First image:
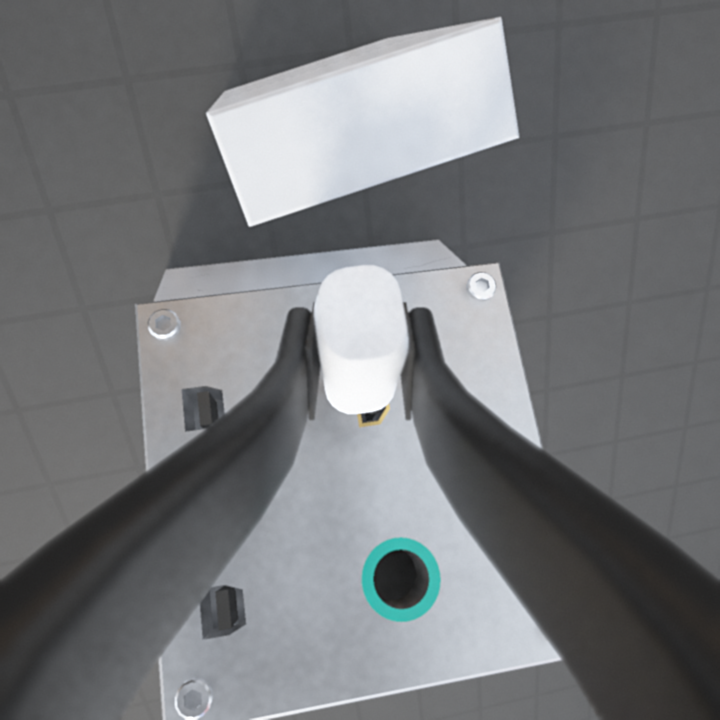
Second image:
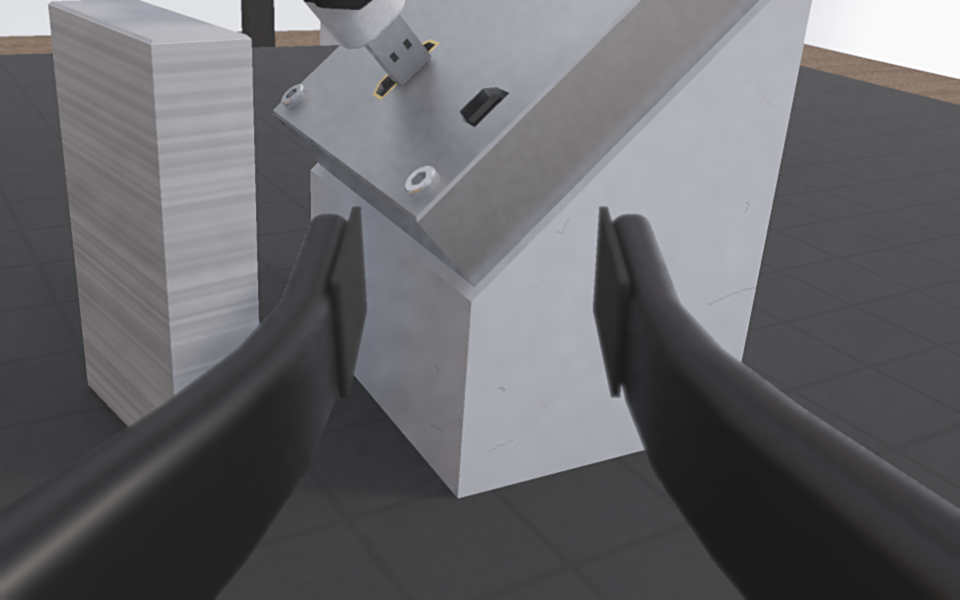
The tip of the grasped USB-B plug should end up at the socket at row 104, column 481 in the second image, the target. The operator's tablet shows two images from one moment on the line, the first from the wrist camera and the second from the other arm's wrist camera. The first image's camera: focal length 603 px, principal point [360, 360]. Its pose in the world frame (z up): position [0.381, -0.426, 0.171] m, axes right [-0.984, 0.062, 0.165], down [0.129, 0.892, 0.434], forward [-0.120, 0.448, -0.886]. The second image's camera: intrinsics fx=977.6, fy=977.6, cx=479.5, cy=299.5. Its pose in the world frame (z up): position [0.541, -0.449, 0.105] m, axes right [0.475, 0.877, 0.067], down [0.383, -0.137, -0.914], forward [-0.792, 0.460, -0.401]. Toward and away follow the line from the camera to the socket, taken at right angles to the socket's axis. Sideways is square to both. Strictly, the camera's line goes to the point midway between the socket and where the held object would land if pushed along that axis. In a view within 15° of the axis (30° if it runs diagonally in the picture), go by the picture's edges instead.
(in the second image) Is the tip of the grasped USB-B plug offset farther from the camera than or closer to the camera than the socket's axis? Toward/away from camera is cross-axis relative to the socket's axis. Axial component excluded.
Farther
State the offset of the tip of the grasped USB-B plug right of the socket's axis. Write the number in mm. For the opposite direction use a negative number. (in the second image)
-6
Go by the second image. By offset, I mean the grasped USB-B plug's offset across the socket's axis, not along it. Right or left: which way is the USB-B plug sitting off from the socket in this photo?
left
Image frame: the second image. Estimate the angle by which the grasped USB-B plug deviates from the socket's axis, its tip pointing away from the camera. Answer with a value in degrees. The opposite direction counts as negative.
4
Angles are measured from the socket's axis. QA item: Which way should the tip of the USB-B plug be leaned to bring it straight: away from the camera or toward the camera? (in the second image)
The tip should be leaned 4° toward the camera.
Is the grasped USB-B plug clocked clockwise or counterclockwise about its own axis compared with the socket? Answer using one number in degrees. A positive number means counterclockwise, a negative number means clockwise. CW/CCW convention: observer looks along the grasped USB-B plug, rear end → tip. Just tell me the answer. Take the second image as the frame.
-1
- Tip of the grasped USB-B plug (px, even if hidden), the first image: [357, 388]
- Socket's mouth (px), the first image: [203, 407]
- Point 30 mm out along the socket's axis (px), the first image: [168, 366]
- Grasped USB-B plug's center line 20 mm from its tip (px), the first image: [359, 359]
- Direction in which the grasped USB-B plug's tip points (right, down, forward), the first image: [-0.02, 0.28, 0.96]
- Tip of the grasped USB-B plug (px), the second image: [409, 67]
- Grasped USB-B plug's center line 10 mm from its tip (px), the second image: [379, 29]
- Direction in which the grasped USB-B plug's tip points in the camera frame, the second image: [0.51, 0.55, 0.65]
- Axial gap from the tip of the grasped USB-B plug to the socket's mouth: 0 mm
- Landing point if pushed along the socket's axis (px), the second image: [410, 69]
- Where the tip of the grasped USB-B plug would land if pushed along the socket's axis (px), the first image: [357, 388]
